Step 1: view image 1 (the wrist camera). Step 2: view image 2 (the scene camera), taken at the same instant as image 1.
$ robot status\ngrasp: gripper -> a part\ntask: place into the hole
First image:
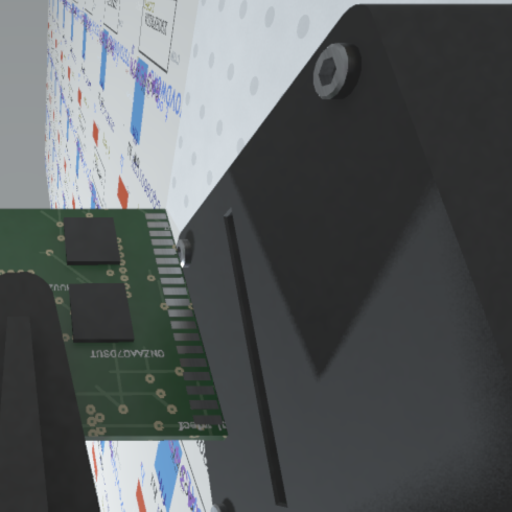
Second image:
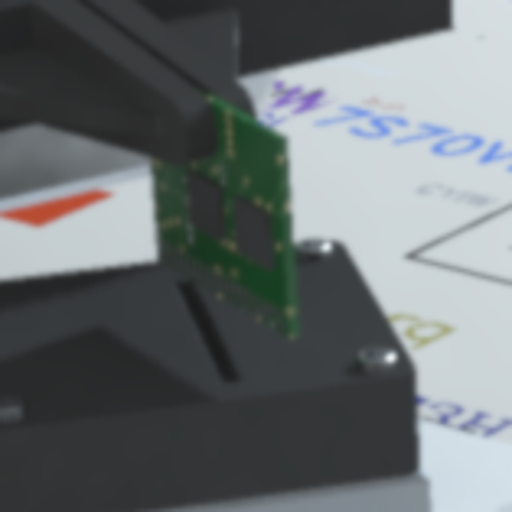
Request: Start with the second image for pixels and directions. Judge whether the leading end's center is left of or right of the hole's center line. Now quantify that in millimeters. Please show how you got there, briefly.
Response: Leading end at [226, 297], hole at [206, 329]
Gap along the axis ≈ 7.2 mm
Pushed straight in, it lands at [229, 342]
Its miss has a component of 21.9 px right
Scale that way ≈ 6.9 px/mm
Offset = 21.9 / 6.9 = 3.2 mm
So: right, 3.2 mm

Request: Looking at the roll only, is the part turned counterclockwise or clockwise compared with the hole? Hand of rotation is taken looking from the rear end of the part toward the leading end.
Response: counterclockwise

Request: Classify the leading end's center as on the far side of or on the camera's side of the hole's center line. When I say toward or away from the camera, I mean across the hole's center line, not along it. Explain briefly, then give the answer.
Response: The second image: leading end at [226, 297], hole at [206, 329]
The first image: leading end at [190, 305], hole at [251, 342]
Let g be the gap along the axis, d the offset away from the second image's camera, and s the offset to the right in the second image
s ≈ 3.2 mm
In the second image it looks 4.5 mm out along the axis: 0.93 g + 0.38 d = 4.5
In the first image it looks -5.6 mm across the axis (down is positive): 1.0 d + 0.04 s = -5.6
Solving: g = 7.2 mm, d = -5.7 mm
So: camera's side
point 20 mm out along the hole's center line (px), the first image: [112, 342]
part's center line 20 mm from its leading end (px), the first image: [60, 305]
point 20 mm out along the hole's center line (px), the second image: [198, 203]
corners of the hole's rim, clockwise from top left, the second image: [175, 282], [191, 280], [240, 379], [222, 382]
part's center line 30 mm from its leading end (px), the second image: [214, 105]
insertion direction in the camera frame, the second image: [0.01, 0.94, 0.33]
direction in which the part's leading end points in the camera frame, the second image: [0.01, 0.94, 0.33]
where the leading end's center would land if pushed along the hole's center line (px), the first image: [237, 304]
